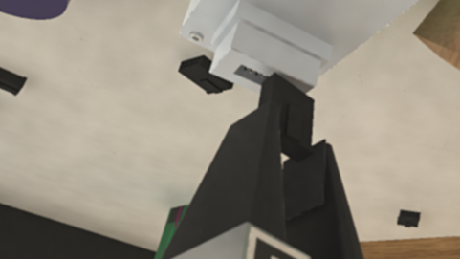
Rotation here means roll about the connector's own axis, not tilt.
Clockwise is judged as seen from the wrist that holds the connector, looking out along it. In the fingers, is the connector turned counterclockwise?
Yes
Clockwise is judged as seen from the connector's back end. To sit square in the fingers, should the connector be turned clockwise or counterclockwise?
Clockwise
